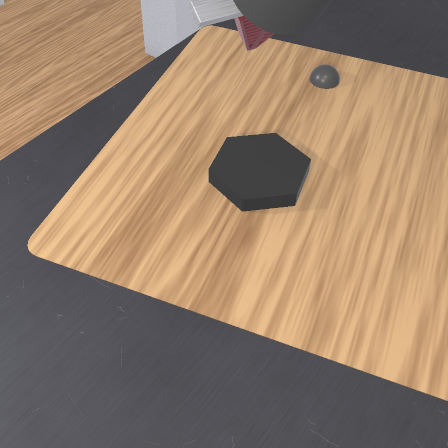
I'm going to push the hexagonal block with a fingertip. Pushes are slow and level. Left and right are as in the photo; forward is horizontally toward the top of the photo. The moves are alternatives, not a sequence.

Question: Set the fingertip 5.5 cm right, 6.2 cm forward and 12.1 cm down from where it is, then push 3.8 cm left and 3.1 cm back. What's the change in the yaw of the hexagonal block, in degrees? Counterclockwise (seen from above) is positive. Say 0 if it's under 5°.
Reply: 14

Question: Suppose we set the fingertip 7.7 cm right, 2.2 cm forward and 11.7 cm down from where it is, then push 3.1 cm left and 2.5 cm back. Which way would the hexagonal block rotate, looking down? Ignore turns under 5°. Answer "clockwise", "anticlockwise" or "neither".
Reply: clockwise

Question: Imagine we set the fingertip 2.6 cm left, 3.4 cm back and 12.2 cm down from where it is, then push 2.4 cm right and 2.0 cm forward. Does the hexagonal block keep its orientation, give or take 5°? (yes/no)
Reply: yes

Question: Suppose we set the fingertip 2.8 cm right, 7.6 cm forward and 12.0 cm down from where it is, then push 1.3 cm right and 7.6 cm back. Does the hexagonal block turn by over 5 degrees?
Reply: Yes

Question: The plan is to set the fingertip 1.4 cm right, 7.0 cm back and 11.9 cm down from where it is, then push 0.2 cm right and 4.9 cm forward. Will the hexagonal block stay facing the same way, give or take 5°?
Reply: Yes.

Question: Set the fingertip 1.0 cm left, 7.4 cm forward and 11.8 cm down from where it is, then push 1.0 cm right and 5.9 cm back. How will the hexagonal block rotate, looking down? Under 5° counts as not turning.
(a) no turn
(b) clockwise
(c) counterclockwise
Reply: c

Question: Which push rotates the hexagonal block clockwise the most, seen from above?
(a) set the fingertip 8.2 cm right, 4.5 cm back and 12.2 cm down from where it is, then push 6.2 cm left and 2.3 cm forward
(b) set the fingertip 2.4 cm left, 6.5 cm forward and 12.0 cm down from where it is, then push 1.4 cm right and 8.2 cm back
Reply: (a)

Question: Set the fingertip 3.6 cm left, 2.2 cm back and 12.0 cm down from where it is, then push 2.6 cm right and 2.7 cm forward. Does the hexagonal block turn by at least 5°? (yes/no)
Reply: yes

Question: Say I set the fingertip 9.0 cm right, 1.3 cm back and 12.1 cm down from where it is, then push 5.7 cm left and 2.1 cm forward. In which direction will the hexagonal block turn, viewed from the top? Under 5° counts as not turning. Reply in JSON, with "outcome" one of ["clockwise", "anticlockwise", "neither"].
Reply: {"outcome": "anticlockwise"}

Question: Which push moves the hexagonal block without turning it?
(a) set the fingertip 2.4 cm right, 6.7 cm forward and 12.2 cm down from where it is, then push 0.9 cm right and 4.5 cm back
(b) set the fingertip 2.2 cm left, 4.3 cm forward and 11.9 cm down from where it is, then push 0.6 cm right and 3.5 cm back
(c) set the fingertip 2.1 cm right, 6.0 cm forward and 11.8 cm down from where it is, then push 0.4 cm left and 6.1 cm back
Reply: (c)

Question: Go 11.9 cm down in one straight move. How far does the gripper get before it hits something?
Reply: About 11.0 cm
